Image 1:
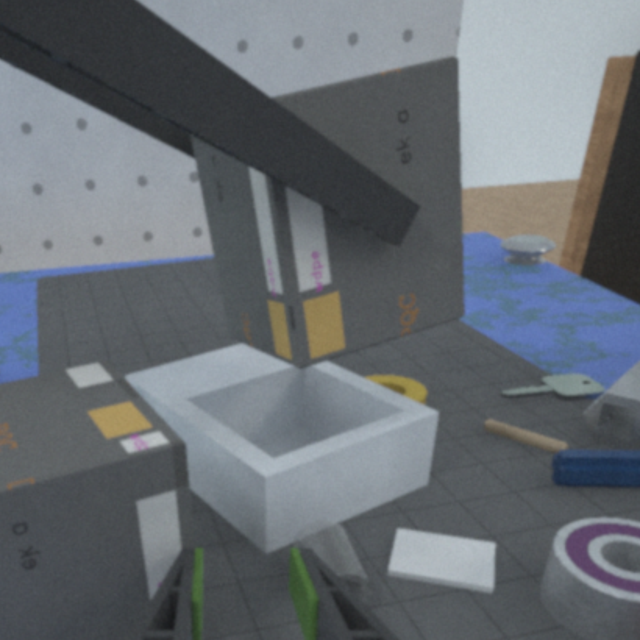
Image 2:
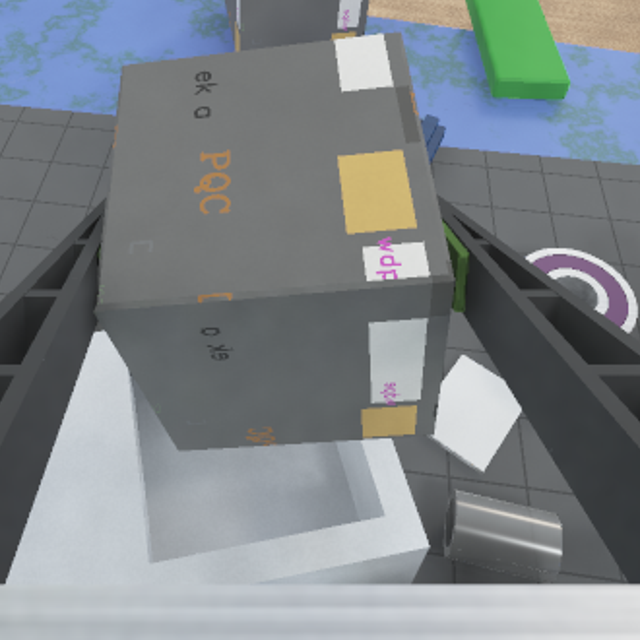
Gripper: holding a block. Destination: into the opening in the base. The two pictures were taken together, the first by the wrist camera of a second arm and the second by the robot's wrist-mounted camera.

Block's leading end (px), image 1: (337, 329)
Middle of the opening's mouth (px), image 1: (291, 404)
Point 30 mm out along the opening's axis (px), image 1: (292, 326)
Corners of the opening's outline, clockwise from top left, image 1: (185, 399), (305, 362), (405, 410), (273, 458)
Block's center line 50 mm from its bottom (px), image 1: (318, 166)
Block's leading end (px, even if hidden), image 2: (296, 329)
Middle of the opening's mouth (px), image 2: (245, 427)
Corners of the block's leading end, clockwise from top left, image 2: (189, 245), (394, 226), (429, 433), (183, 448)
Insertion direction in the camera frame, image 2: [0.00, 0.70, 0.71]
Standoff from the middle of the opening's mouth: 30.7 mm
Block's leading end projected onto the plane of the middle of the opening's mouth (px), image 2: (290, 390)
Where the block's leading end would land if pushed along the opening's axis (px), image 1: (333, 411)
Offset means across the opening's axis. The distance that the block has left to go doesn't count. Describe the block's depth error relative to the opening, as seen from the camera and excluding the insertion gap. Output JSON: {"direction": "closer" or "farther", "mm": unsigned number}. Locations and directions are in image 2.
{"direction": "farther", "mm": 12.0}
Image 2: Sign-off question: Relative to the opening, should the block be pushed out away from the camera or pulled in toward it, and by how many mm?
In toward the camera, 12.0 mm
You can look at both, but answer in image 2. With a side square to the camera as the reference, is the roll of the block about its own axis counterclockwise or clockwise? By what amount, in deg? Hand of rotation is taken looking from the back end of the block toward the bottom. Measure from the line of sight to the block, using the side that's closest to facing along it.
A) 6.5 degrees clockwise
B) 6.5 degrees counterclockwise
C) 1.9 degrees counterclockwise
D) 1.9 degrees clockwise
A
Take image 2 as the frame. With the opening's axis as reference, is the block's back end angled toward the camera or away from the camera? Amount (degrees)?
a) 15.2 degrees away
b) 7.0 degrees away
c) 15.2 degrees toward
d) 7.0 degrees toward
d
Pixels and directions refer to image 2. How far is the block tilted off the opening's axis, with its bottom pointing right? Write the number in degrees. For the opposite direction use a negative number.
+8.2
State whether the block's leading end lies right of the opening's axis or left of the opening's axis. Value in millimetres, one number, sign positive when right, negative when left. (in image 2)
+11.5
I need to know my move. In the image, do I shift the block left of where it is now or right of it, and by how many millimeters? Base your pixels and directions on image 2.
Left of it, 11.5 mm
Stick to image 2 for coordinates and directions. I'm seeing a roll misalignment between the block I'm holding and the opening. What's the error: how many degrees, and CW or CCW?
10.9° CW
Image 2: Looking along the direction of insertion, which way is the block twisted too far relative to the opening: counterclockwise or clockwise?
clockwise
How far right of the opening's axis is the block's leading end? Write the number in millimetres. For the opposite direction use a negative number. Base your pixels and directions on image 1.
+15.6
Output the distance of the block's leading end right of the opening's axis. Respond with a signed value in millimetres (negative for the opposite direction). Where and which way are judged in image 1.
+15.6
